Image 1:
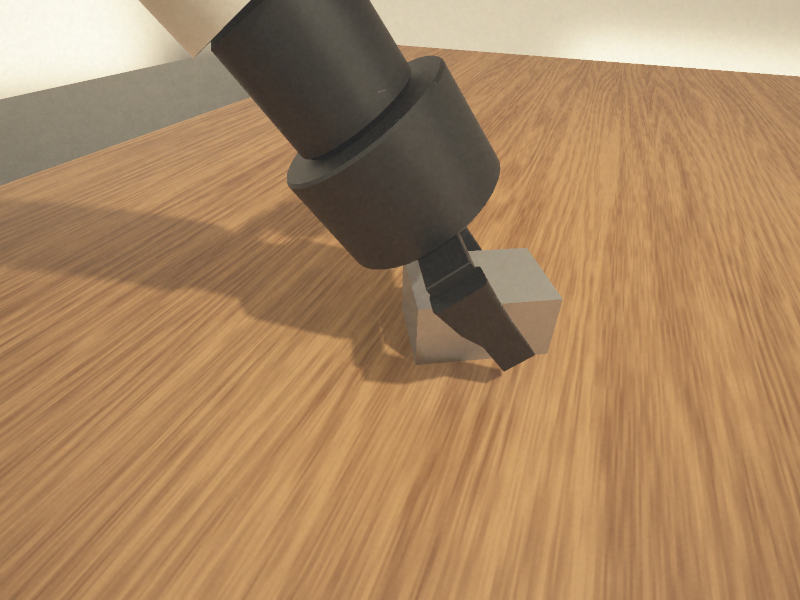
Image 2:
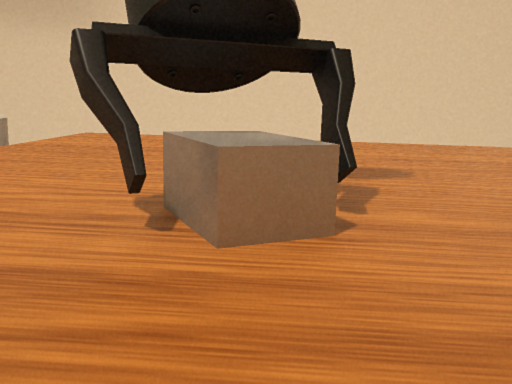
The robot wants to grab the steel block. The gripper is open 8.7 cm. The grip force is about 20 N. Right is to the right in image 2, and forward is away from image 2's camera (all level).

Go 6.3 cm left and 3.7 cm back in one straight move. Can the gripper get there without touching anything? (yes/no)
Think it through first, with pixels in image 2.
Path of the gripper's tip: (250, 179) to (61, 191)
Height above the table: 1.9 cm to 1.9 cm
After 1.9 cm, a finger hits the steel block at (312, 170).
Answer: no
